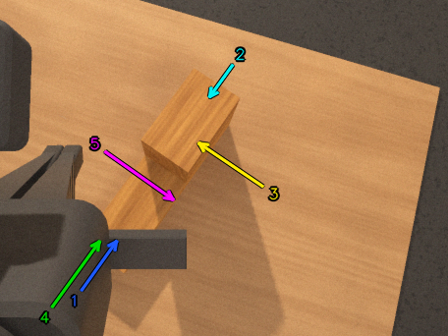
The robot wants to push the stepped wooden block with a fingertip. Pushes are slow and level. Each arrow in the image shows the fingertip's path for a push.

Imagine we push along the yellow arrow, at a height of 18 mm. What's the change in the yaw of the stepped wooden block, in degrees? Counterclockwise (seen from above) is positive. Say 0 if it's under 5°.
13
